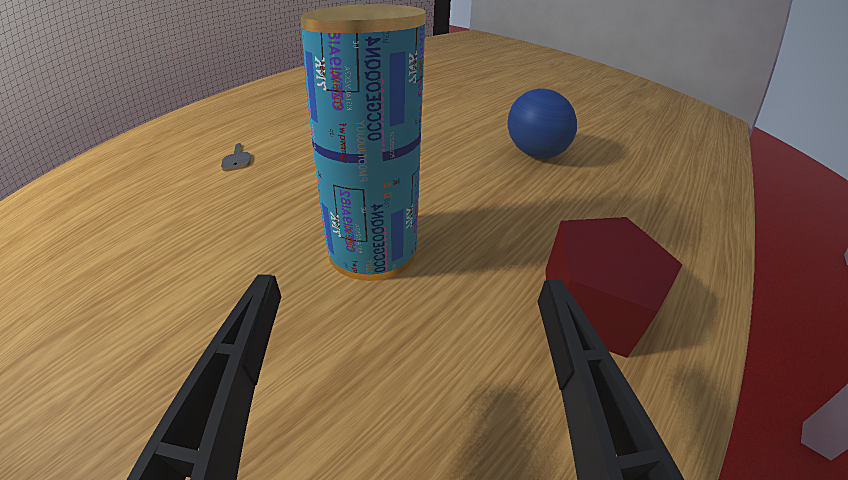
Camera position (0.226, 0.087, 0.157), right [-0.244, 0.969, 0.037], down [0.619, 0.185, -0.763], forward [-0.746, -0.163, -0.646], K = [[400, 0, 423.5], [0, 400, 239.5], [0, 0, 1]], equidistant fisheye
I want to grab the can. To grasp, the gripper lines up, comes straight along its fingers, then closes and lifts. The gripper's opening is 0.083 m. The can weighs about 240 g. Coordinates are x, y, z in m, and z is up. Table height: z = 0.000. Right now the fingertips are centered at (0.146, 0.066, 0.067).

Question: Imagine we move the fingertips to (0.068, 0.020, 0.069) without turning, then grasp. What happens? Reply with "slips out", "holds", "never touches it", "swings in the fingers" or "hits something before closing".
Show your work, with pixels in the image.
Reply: Open fingertips: (279, 150) and (449, 151)
Their height above the table: 0.069 m
Way in: clear.
The fingers overlap it by 0.020 m from their tips.
Width at the pads: 0.050 m
Once gripped, the pads press on it about 15° from head-on.
Weight: about 240 g
Center of mass: (366, 146)
The pads can hold that.
Answer: holds
